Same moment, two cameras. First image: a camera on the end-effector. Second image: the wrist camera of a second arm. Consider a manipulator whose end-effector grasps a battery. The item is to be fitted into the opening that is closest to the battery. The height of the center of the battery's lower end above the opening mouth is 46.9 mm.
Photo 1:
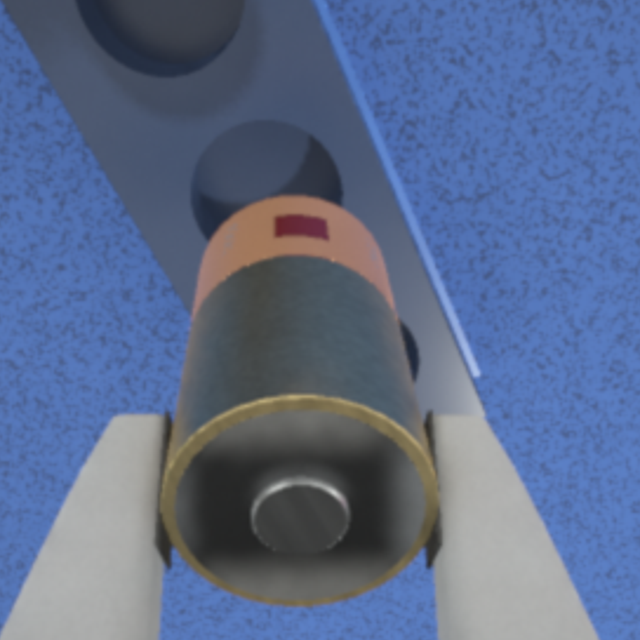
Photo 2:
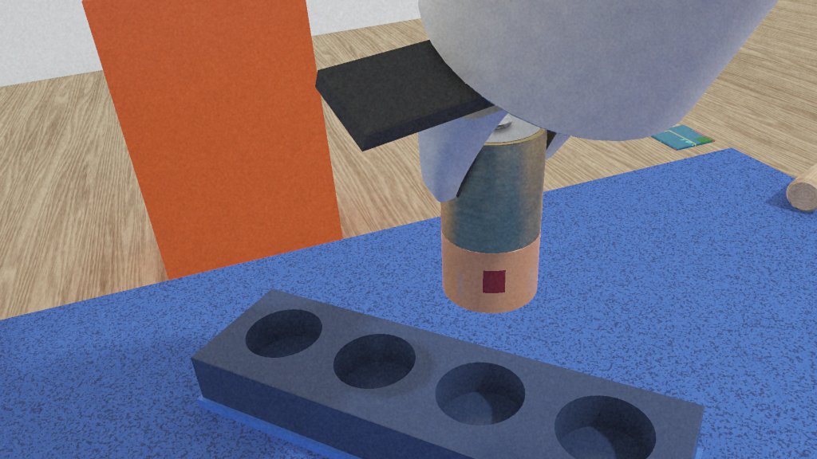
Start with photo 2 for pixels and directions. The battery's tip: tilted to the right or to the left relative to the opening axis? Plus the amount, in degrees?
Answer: 3° left
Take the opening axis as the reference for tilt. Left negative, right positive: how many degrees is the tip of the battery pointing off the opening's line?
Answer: -3°
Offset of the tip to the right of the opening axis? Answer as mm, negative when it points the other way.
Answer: 5.0
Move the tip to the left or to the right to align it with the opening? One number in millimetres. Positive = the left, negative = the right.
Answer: 5.0
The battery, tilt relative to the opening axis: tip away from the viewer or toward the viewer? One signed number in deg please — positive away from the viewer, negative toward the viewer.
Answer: 1
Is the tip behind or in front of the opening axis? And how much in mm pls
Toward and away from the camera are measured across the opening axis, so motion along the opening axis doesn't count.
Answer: 3.5 mm behind
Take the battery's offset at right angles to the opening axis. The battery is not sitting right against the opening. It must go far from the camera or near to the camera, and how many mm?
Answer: Near to the camera, by 3.5 mm.
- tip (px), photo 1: (292, 284)
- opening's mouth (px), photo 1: (266, 198)
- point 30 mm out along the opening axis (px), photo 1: (261, 247)
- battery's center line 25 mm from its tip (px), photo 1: (295, 357)
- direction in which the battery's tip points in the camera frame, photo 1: [-0.02, -0.57, 0.82]
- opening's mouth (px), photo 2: (479, 392)
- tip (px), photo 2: (489, 285)
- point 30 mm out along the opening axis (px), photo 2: (476, 329)
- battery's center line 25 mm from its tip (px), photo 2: (490, 223)
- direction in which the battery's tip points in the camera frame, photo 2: [0.04, 0.86, 0.51]
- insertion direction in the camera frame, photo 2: [0.09, 0.87, 0.49]
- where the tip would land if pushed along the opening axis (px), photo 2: (492, 385)
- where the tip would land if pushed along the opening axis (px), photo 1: (293, 200)
